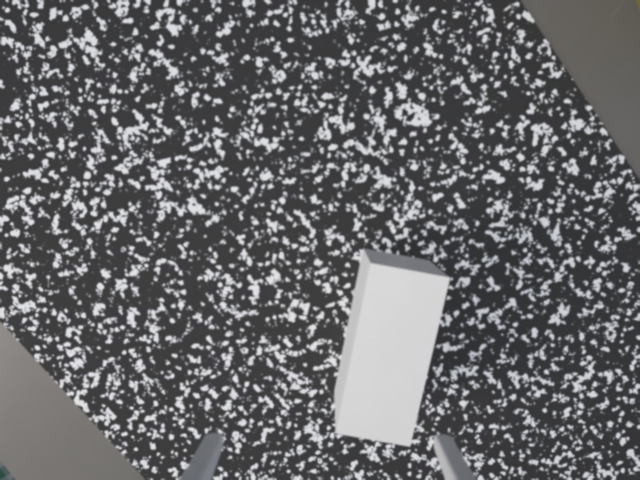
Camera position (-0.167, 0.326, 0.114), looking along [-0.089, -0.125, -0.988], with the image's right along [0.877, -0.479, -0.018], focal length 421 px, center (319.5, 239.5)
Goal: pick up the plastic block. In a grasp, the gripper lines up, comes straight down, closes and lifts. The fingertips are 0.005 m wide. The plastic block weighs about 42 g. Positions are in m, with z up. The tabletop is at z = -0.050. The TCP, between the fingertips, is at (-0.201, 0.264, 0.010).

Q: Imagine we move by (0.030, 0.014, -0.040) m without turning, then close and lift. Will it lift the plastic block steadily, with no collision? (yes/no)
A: yes

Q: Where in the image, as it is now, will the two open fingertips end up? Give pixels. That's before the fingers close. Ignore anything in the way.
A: (303, 300) and (465, 300)

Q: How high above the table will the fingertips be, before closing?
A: 0.020 m

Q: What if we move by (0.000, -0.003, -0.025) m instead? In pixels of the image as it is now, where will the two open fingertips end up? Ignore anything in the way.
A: (245, 399) and (418, 400)

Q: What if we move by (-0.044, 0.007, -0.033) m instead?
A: (129, 420) and (289, 421)
